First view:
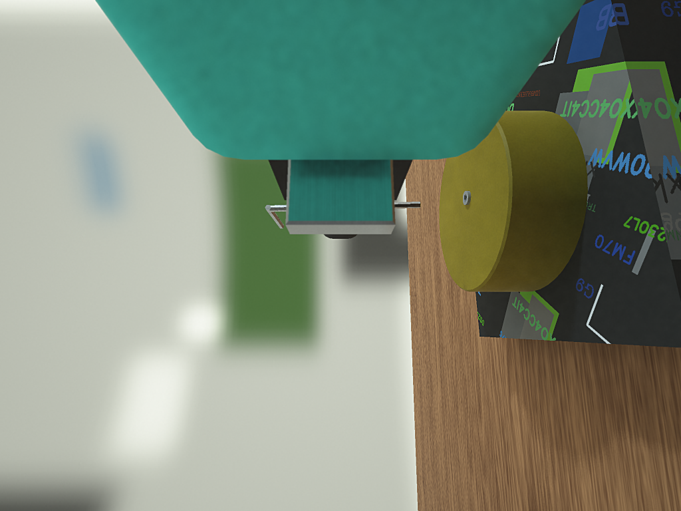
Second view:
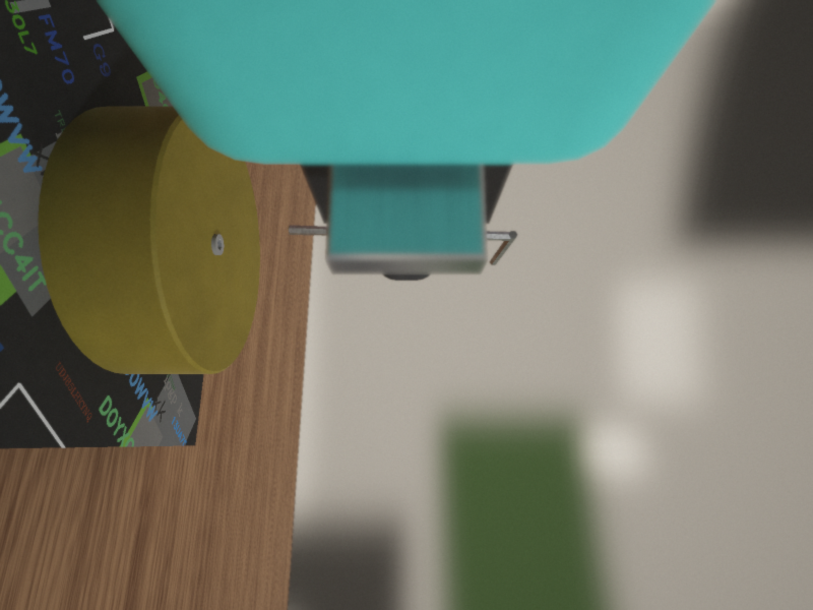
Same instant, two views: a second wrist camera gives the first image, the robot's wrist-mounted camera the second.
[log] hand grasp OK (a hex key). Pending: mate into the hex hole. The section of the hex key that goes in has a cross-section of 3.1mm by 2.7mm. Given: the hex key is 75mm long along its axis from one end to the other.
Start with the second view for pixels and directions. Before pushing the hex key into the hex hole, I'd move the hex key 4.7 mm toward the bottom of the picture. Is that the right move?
Not yet. Swing the hex key's tail end 4 degrees nearer to the camera, pivoting on its tip. Then make that move, and push it straight in.
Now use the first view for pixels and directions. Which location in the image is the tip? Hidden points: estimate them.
[420, 204]
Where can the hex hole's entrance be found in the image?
[465, 197]
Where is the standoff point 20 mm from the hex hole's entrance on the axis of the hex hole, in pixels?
[424, 197]
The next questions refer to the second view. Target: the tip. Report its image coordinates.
[288, 229]
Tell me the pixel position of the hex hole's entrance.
[219, 244]
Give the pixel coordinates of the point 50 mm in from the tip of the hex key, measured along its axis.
[442, 234]
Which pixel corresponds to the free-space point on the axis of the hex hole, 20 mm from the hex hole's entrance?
[281, 244]
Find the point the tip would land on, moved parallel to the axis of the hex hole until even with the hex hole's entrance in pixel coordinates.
[219, 229]
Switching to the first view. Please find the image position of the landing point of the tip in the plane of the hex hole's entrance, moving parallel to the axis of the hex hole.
[467, 204]
